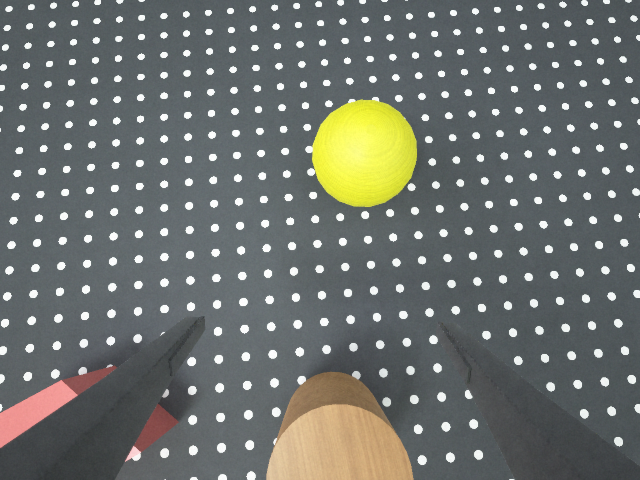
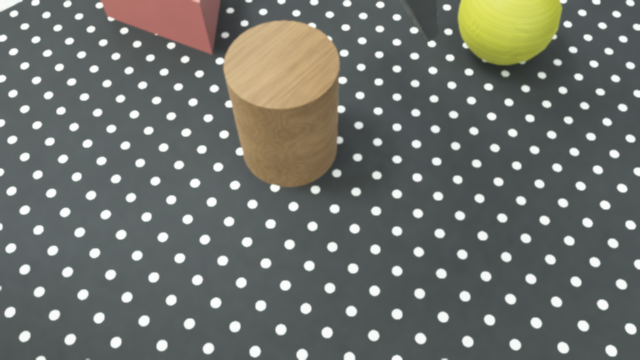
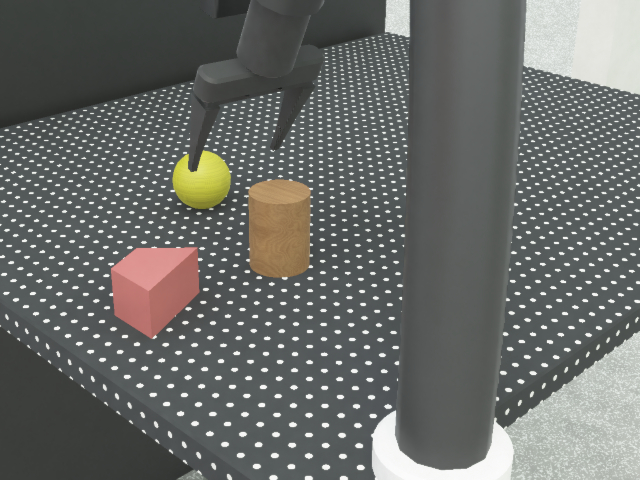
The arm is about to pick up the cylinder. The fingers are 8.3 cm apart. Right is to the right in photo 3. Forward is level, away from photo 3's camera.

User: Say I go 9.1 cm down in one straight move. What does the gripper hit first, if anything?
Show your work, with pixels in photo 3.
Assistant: Path of the gripper's tip: [234, 159] to [236, 249]
Height above the table: 8.5 cm to -0.6 cm
After 8.5 cm, a finger hits the table at [199, 257].
Answer: The table
